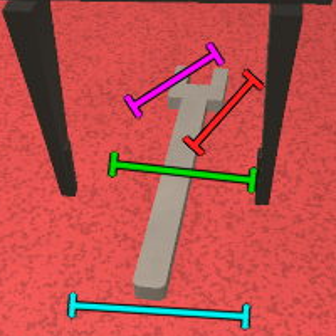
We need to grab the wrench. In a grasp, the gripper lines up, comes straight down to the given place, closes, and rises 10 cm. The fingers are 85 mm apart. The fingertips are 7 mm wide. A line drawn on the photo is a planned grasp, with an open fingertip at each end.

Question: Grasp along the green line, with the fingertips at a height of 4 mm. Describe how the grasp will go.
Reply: It's held firmly, and lifts cleanly.
